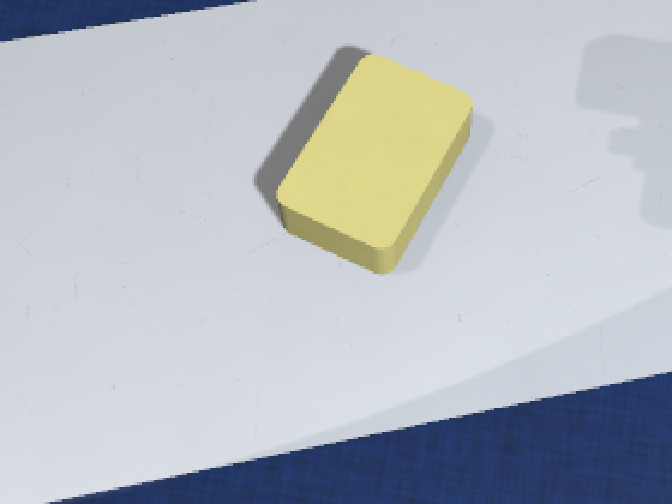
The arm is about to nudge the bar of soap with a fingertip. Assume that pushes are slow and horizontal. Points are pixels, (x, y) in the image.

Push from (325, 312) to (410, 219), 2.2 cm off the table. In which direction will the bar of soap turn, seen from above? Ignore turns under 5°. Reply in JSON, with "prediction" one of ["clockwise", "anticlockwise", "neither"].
{"prediction": "anticlockwise"}
